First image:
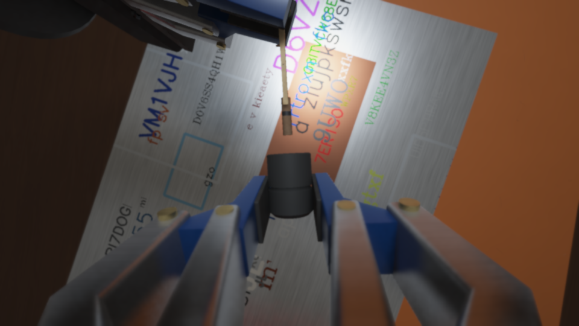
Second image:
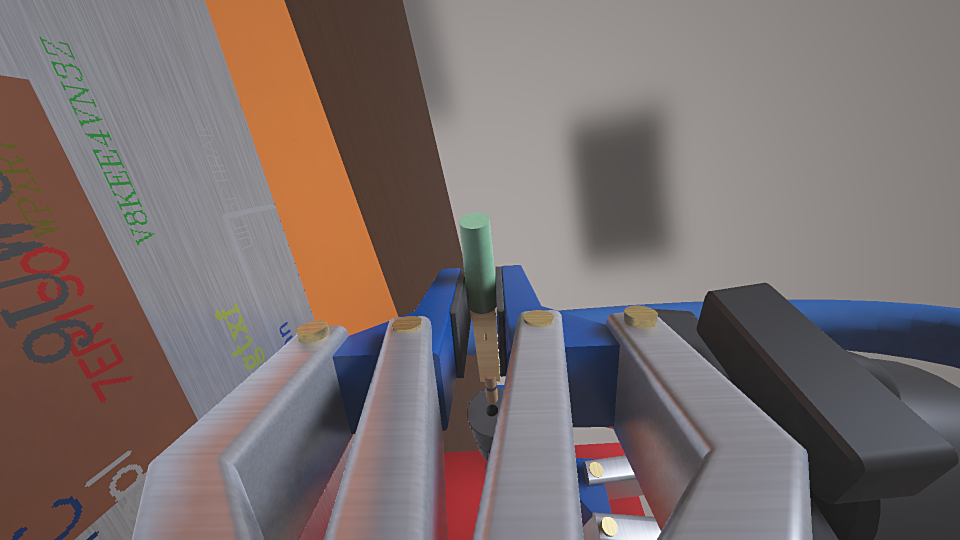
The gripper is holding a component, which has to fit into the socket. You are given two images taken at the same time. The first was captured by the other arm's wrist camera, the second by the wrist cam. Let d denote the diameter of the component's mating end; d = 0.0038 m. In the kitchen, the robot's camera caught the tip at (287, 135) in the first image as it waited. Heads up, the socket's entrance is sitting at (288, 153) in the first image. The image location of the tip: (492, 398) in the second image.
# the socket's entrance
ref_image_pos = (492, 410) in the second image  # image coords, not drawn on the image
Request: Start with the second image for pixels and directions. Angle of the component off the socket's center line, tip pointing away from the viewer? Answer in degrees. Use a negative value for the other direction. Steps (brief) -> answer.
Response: Tip at (492, 398)
50 mm back along its center line: (481, 286)
If it were straight, that would be at (461, 288)
The difference has a component of 3.4 px toward the viewer
At about 2.8 px/mm, that's 3.4 / 2.8 = 1.2 mm
Its rear end leans asin(1.2 / 50) = 1° that way, so its tip points away from the viewer
So: 1
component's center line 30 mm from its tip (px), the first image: (283, 55)
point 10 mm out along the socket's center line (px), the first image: (287, 128)
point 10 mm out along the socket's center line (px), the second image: (487, 394)
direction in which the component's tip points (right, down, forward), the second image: [0.08, 0.77, 0.63]
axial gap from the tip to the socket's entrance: 7.3 mm
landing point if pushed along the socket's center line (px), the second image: (495, 409)
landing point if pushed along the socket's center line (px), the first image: (288, 153)

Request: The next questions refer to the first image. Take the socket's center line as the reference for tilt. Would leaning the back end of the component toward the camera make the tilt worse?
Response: Yes

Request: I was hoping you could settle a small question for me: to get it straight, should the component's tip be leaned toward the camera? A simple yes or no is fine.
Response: Yes
